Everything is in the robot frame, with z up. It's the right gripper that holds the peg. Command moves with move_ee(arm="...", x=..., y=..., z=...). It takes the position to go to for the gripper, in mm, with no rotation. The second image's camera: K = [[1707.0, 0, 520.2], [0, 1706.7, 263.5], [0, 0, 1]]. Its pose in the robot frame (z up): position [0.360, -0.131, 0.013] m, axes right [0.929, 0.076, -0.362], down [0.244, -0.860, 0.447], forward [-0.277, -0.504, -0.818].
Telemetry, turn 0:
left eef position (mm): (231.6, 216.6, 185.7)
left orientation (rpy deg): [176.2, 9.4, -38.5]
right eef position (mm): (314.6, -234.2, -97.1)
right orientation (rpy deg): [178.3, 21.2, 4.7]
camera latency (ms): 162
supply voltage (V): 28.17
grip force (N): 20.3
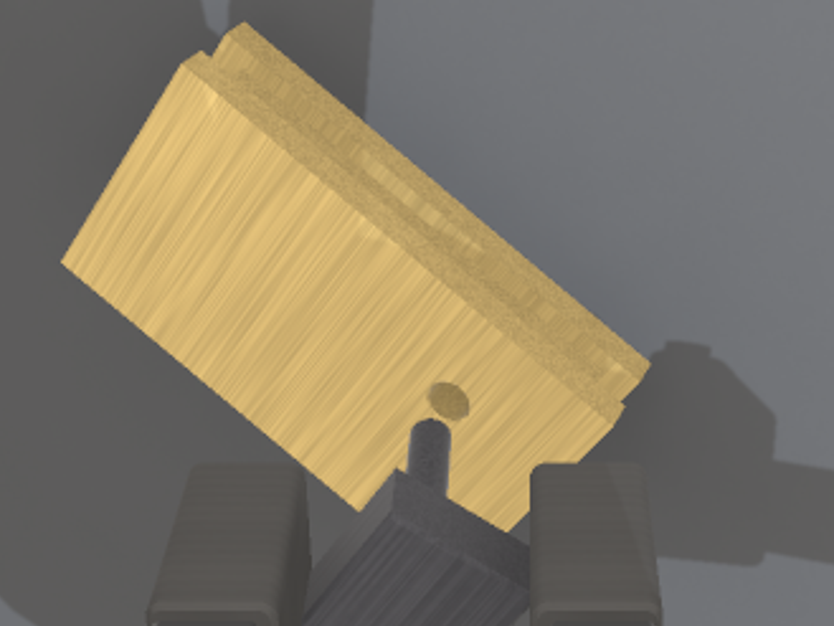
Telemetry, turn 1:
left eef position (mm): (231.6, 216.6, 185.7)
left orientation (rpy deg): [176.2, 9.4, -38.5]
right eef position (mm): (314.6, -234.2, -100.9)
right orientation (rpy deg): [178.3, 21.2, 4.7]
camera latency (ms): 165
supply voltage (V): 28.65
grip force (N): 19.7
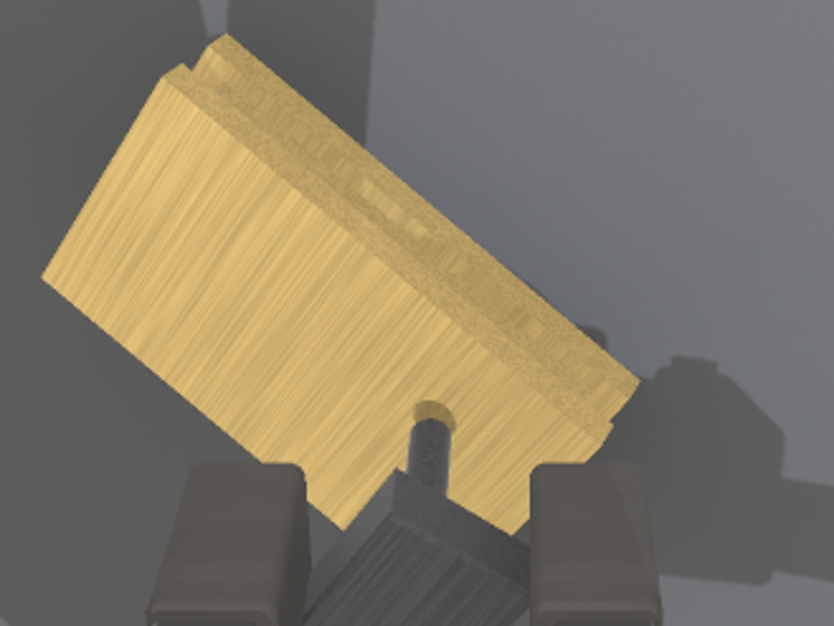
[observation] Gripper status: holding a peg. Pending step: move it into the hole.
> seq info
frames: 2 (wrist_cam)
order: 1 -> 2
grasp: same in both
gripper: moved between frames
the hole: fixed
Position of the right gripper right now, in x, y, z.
(314.6, -234.2, -100.9)

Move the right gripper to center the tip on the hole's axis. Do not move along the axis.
move_ee(arm="right", x=313.6, y=-234.5, z=-100.9)
